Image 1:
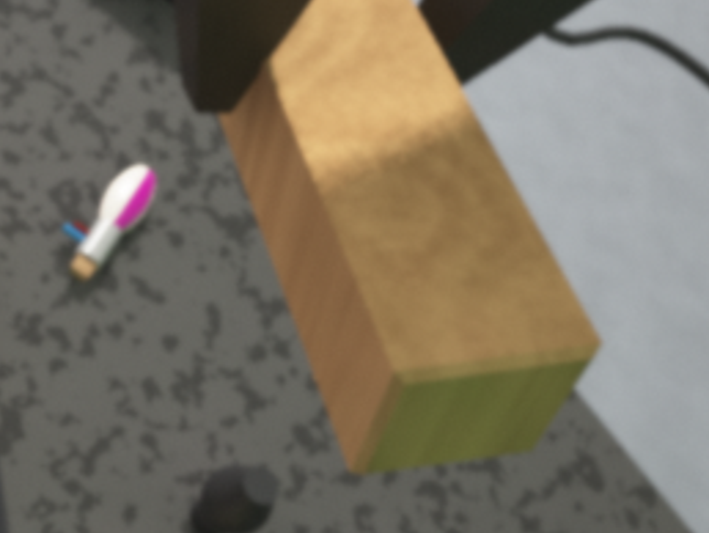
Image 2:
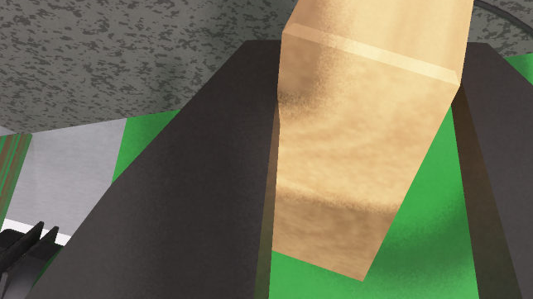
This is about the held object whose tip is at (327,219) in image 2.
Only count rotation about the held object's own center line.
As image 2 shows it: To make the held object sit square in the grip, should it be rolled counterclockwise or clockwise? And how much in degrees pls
16° counterclockwise
